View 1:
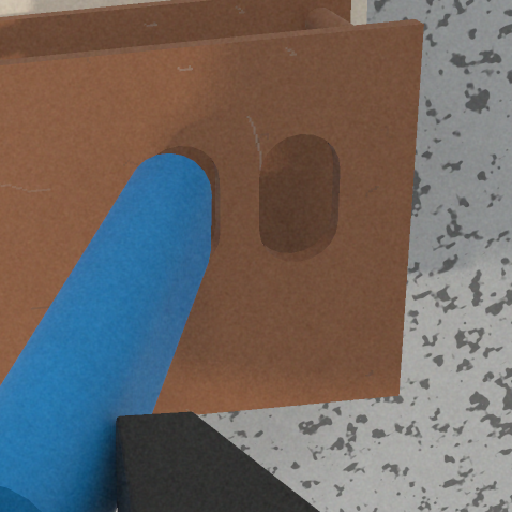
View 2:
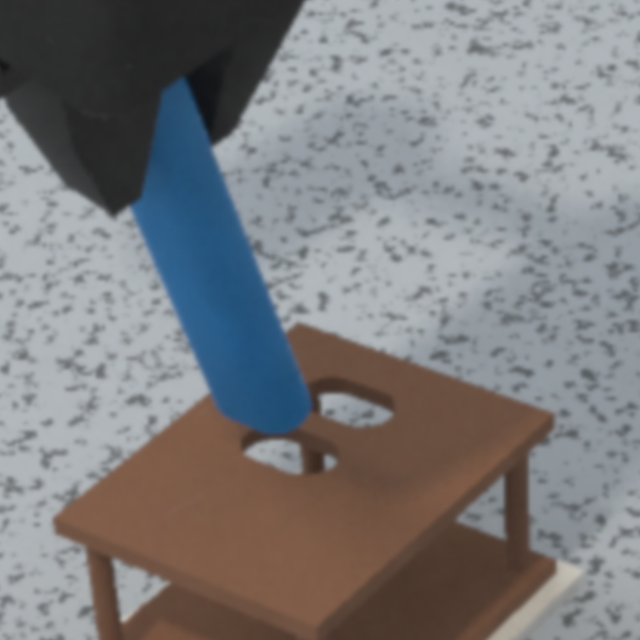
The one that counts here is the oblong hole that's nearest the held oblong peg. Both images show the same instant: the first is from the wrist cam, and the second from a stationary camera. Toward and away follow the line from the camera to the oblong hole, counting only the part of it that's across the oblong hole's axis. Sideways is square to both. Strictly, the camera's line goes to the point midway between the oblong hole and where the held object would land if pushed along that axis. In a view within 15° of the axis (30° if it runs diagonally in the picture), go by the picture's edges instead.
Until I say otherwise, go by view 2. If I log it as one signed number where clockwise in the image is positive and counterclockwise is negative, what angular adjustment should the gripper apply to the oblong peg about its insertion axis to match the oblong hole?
-2°
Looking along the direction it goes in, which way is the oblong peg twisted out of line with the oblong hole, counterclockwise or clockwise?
It's twisted 2° clockwise out of line.
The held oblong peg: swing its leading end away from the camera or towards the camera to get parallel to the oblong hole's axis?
towards
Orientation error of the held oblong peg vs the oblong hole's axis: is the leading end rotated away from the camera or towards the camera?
away
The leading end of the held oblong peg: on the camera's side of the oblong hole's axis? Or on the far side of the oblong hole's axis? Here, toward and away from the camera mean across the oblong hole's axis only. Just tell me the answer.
camera's side
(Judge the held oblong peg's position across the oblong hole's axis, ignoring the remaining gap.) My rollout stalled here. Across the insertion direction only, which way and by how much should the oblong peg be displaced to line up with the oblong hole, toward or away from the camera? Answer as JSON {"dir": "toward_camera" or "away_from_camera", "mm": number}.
{"dir": "away_from_camera", "mm": 0.8}
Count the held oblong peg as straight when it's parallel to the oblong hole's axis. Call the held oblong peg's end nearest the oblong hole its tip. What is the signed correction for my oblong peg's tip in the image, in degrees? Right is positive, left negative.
-12°
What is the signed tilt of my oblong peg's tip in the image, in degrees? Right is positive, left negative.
12°
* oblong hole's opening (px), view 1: (180, 211)
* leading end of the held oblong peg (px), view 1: (169, 221)
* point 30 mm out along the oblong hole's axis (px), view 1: (216, 284)
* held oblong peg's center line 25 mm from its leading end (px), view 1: (136, 288)
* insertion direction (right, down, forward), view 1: [-0.03, -0.44, 0.89]
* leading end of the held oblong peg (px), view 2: (263, 402)
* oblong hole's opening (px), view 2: (290, 449)
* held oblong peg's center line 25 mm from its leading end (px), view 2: (227, 316)
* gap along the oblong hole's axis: 11.9 mm
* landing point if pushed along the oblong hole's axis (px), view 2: (267, 453)
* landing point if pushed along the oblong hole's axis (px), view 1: (157, 195)
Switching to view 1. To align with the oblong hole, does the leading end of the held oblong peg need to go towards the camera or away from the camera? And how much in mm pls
3.9 mm away
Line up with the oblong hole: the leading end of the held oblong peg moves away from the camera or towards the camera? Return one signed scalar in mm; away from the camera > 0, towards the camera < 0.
+3.9
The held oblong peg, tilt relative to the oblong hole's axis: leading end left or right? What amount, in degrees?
17° right
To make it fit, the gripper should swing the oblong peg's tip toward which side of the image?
Left
